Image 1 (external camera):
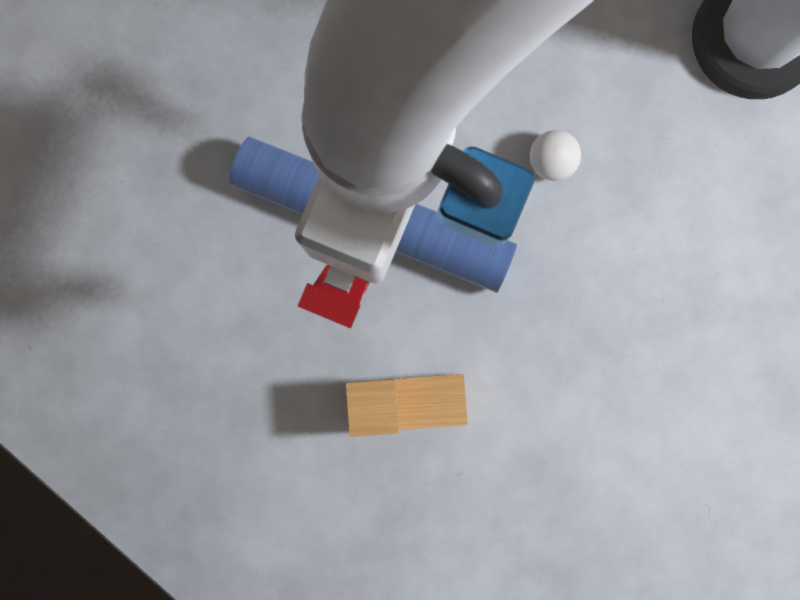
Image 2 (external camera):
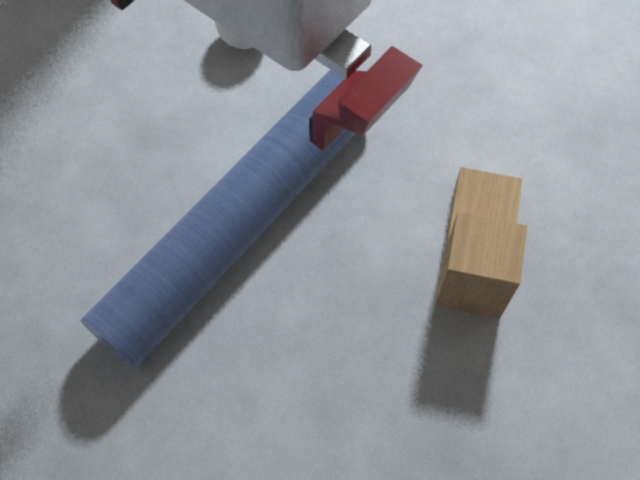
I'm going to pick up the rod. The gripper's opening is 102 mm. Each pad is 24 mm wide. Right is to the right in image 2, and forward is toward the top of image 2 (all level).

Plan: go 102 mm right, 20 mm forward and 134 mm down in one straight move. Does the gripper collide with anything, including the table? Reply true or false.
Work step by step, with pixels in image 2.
Path of the gripper's tip: (231, 55) to (436, 178)
Height above the table: 135 mm to 1 mm
After 112 mm, a finger hits the stepped block at (457, 212).
Answer: true
